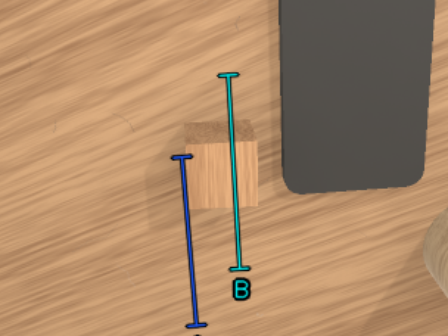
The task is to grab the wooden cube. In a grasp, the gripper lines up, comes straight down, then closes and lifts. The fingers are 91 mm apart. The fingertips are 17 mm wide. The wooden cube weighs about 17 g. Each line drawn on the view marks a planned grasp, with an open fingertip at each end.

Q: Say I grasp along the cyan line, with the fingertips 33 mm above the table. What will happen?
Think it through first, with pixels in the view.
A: Open fingertips: (228, 75) and (239, 268)
Way in: clear.
Between the pads: nothing. They close 2 mm short of it.
Answer: The fingers miss it, and close on air.
